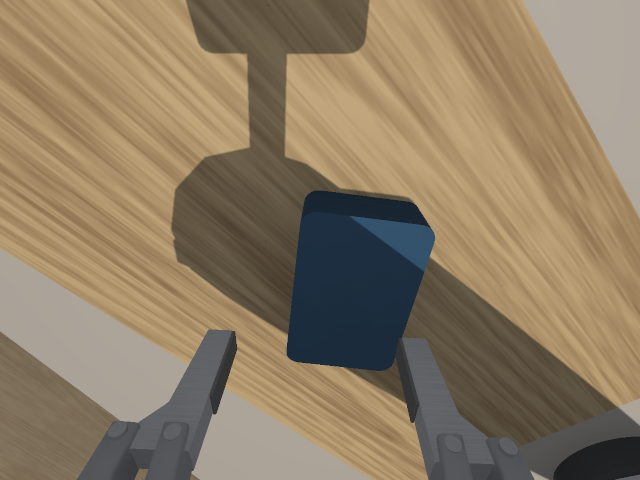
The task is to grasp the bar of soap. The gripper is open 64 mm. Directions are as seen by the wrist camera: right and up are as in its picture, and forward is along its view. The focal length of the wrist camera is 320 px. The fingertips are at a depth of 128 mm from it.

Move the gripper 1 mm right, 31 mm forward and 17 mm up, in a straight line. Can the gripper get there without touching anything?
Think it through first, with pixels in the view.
Path of the gripper's tip: [316, 343] to [318, 289]
Height above the table: 49 mm to 14 mm
After 25 mm, a finger hits the bar of soap at [386, 314].
Answer: No.

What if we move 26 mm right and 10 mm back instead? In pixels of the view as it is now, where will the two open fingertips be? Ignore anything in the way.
[301, 348] and [475, 355]

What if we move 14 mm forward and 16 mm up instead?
[244, 293] and [389, 299]

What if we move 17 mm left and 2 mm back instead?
[191, 341] and [353, 348]
